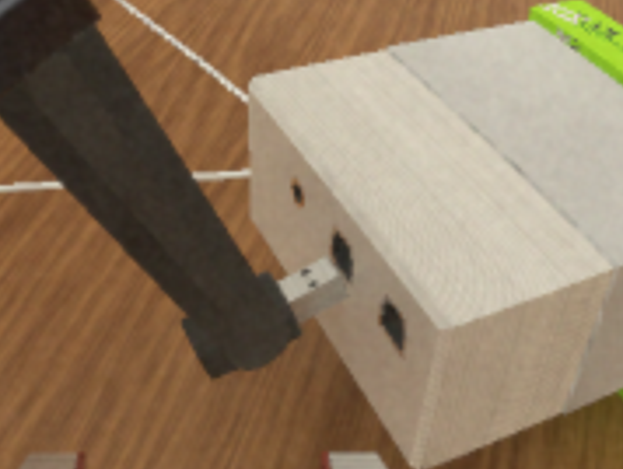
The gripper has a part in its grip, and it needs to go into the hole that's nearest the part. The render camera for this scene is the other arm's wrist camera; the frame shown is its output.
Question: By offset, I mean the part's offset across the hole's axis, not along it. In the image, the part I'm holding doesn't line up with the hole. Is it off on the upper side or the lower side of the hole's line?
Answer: lower
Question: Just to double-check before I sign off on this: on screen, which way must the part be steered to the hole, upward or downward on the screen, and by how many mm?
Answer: Upward, 3.9 mm
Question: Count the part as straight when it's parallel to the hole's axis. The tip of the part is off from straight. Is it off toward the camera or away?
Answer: toward
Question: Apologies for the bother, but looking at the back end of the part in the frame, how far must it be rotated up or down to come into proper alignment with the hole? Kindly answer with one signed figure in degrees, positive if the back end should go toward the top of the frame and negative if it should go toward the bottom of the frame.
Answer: +12°
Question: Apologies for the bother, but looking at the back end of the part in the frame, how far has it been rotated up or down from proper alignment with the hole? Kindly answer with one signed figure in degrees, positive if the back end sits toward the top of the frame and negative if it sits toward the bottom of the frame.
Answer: -12°
